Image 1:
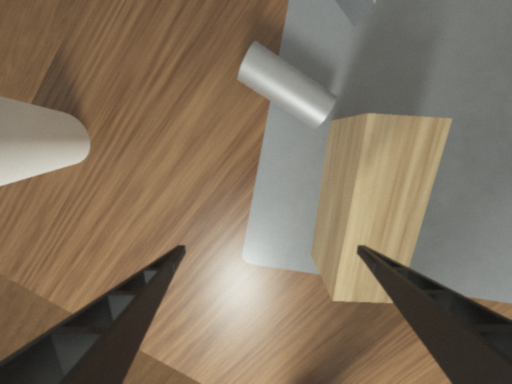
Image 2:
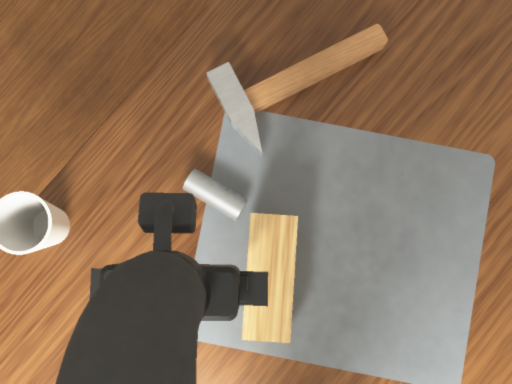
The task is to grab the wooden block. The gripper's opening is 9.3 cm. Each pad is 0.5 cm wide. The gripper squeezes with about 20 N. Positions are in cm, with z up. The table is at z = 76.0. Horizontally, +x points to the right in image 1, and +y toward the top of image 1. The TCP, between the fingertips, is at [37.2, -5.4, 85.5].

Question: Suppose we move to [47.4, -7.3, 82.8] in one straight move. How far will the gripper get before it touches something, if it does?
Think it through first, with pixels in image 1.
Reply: Path of the gripper's tip: [271, 249] to [412, 251]
Height above the table: 9.5 cm to 6.8 cm
Nothing is in the way.
Answer: All the way

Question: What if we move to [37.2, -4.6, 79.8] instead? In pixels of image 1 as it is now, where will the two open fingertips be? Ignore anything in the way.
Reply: [207, 202] and [323, 202]

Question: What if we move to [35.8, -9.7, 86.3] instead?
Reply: [164, 325] and [330, 324]

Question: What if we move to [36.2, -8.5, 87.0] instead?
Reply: [163, 318] and [345, 318]

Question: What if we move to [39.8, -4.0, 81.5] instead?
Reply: [239, 202] and [368, 202]
